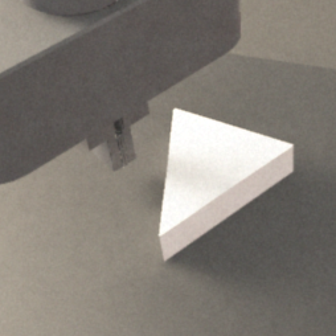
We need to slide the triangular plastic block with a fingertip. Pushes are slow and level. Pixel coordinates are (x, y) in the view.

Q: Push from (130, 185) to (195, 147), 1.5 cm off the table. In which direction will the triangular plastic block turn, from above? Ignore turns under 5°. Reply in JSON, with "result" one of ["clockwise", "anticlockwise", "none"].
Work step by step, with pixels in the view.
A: In the view, it goes mostly right.
The center of mass is at (211, 173). Projected to the push's height, it's at (210, 167).
The push's line passes above the center of mass.
Pushing right, above the center of mass, turns it clockwise.
Answer: {"result": "clockwise"}
